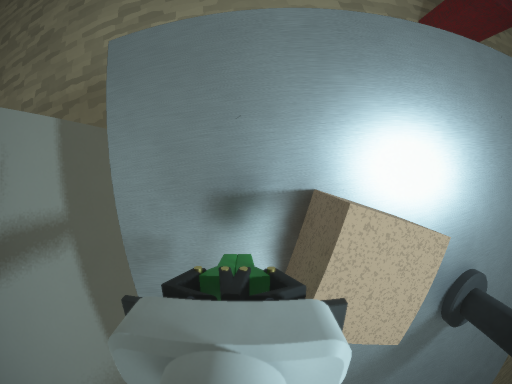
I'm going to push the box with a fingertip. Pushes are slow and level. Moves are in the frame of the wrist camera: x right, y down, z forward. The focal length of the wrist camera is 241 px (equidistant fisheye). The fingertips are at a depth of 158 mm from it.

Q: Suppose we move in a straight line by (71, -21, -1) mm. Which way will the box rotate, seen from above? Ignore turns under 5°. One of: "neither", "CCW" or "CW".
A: CW

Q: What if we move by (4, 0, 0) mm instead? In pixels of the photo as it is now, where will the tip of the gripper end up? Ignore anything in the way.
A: (244, 268)

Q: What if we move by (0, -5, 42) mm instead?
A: (241, 247)

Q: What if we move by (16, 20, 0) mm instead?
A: (261, 295)

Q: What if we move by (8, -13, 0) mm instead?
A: (249, 250)

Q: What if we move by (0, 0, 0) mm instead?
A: (237, 268)

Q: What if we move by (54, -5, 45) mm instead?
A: (304, 246)

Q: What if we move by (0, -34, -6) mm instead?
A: (236, 220)
